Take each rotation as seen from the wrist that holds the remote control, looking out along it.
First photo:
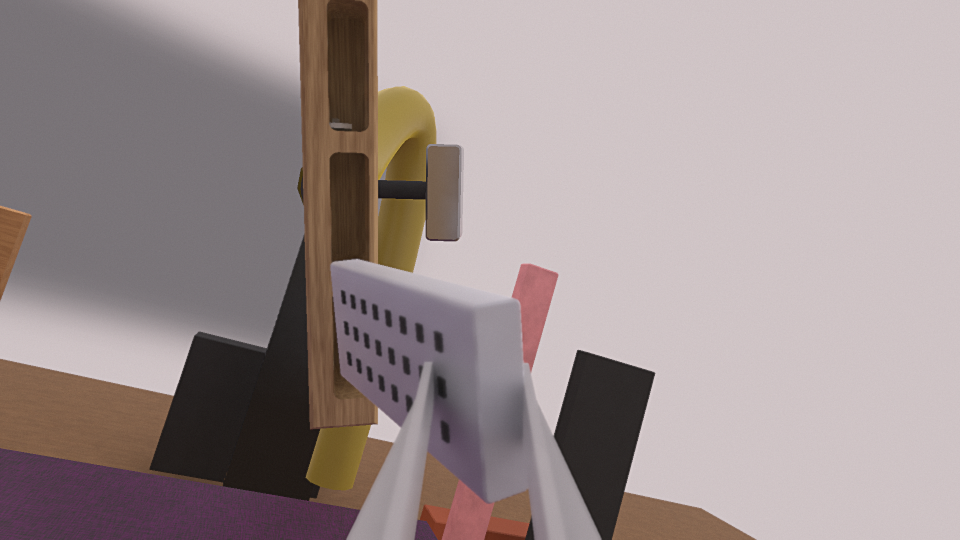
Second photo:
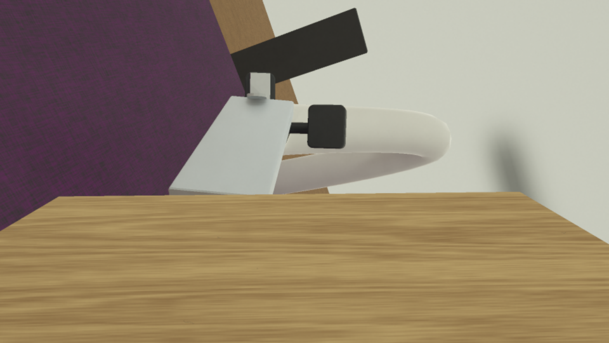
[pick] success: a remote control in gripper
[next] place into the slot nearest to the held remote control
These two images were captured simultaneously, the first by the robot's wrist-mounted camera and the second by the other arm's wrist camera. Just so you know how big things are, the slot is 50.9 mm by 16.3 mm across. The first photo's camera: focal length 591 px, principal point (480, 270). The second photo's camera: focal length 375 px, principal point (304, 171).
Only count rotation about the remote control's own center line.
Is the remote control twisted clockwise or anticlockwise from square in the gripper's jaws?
Anticlockwise
